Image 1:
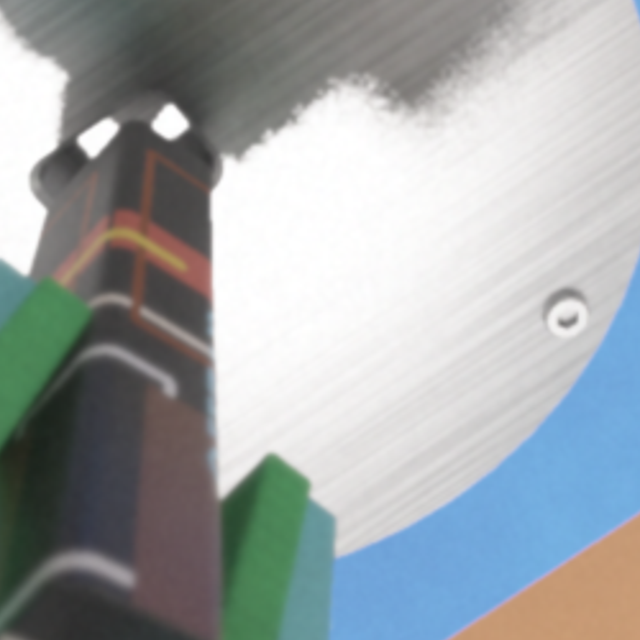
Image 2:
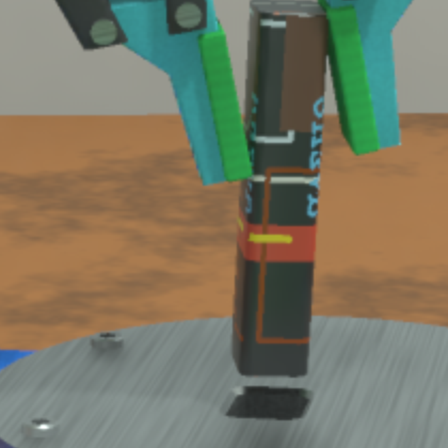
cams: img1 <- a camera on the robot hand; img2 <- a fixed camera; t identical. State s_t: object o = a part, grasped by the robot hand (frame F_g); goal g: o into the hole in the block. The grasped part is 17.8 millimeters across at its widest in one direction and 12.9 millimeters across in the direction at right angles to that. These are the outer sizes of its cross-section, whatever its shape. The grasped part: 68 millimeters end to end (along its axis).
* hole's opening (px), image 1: (127,175)
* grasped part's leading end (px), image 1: (128,197)
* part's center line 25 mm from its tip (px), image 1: (113,318)
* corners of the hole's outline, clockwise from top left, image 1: (26,177), (155,90), (225,174), (100,257)
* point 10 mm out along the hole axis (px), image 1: (120,213)
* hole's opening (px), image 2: (267,402)
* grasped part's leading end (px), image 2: (269,363)
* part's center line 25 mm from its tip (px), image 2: (276,234)
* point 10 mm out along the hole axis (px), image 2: (268,351)
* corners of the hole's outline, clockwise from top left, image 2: (238,386), (310,390), (297,418), (222,414)
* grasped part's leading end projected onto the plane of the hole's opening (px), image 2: (267,401)
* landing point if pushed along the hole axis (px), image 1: (133,171)
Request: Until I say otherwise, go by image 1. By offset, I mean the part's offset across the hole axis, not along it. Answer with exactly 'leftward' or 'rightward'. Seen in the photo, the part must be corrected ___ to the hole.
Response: leftward
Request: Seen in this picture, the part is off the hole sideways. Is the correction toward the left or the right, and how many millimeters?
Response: Toward the left, 0.6 mm
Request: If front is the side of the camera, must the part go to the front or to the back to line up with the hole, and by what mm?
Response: To the back, 0.7 mm.
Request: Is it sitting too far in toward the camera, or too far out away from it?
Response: Too far in toward the camera
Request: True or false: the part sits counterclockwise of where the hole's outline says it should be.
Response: True.
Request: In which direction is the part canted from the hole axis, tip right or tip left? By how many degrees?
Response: 1° left
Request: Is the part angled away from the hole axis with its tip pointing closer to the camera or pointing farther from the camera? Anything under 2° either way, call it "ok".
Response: ok
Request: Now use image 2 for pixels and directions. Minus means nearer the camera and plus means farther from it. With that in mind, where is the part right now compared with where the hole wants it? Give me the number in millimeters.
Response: +0.9 mm
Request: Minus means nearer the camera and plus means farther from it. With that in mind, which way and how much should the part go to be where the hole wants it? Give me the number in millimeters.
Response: -0.9 mm
